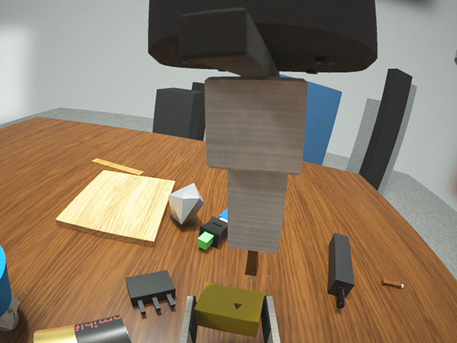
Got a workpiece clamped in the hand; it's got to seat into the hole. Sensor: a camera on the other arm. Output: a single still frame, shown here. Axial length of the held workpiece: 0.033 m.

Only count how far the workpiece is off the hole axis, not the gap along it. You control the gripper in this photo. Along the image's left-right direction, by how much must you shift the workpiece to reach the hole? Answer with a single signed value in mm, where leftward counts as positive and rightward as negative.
+6 mm
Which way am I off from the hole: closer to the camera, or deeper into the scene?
Deeper into the scene.
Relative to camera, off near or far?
Far
